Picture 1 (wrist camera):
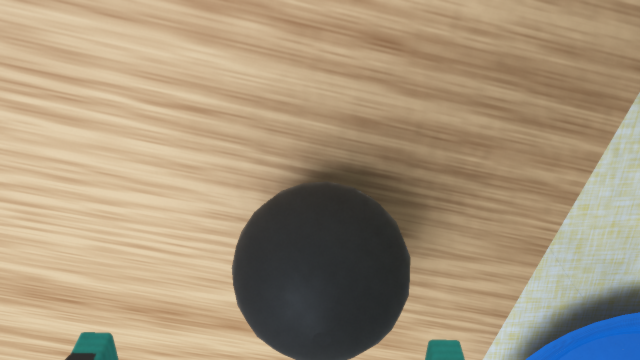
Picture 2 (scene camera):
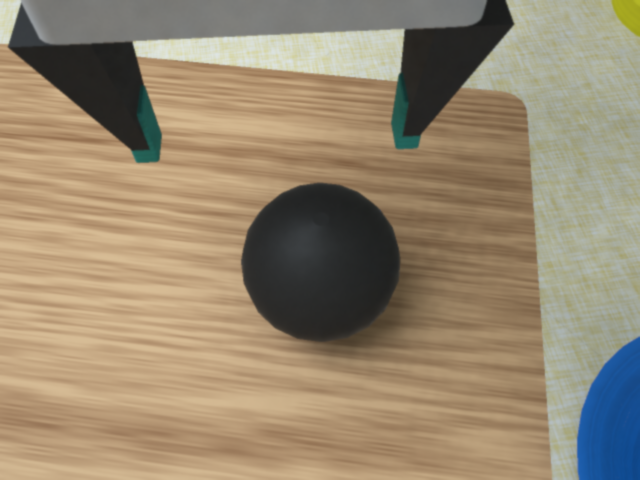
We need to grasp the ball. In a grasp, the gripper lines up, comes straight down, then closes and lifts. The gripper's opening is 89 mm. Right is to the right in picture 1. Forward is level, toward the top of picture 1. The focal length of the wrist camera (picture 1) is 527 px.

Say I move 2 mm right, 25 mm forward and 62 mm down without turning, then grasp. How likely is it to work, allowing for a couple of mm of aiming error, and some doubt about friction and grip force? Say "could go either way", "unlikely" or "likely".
unlikely

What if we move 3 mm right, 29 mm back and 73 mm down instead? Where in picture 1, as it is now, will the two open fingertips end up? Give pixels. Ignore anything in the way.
(191, 260) and (395, 265)

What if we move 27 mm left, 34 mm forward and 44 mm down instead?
(58, 171) and (331, 178)

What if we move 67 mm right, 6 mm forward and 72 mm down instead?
(342, 195) and (563, 201)
